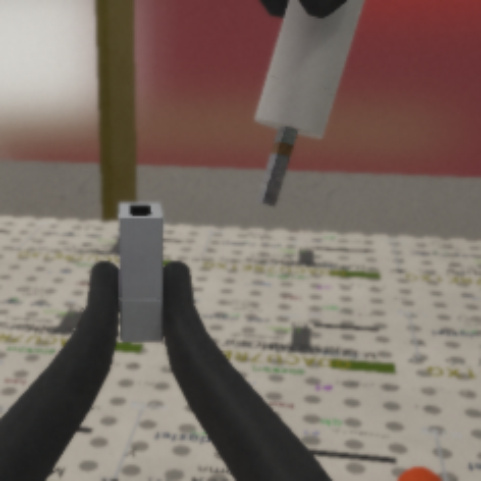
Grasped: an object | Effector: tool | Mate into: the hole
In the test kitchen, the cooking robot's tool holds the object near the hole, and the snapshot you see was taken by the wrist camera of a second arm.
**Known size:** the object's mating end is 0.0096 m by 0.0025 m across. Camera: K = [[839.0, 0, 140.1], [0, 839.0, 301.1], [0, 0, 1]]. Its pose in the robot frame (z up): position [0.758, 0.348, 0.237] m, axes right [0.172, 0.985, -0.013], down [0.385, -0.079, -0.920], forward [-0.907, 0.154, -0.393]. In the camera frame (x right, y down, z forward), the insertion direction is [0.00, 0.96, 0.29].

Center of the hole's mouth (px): (140, 209)
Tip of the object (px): (265, 203)
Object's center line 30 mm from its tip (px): (313, 42)
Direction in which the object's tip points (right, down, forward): [-0.26, 0.95, 0.17]
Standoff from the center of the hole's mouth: 1.5 mm
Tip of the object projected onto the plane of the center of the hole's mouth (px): (265, 211)
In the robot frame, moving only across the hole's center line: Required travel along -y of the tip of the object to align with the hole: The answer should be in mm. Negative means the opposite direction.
+22.6
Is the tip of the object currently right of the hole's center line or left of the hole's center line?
Right
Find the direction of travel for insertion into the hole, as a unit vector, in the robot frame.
[0.10, -0.03, -0.99]
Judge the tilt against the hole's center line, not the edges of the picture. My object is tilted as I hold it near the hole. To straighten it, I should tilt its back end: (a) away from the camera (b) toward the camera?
b
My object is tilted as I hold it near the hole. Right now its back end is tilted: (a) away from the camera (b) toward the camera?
a
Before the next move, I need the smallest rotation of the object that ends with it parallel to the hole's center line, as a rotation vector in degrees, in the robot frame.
[16, 4, 2]
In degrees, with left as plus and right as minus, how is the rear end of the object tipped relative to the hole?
-15°
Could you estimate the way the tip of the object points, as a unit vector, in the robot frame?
[0.17, -0.31, -0.94]
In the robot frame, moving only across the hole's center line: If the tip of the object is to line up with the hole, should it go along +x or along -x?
-x
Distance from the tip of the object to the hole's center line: 23.5 mm
